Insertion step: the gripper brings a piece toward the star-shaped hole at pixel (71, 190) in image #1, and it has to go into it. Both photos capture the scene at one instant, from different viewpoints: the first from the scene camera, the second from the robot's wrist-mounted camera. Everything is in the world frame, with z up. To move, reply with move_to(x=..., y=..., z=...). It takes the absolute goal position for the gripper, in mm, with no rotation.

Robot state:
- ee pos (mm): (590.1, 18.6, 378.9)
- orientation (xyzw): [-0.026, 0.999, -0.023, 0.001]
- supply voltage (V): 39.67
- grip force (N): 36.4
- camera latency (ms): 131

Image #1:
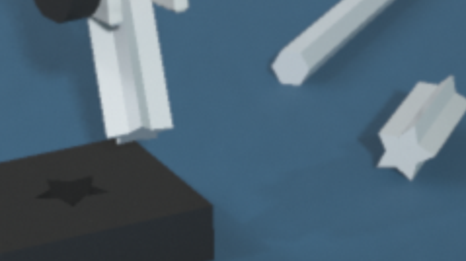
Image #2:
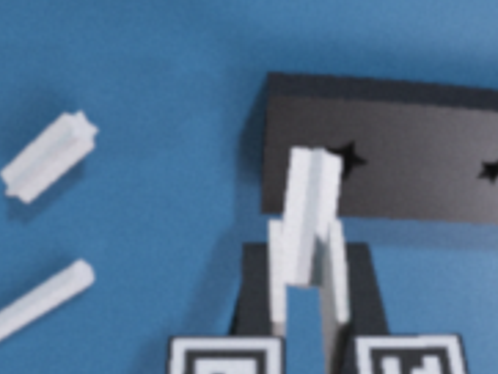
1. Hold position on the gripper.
move_to(x=590.1, y=18.6, z=378.9)
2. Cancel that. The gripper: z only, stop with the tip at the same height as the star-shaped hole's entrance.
move_to(x=590.1, y=18.6, z=367.4)
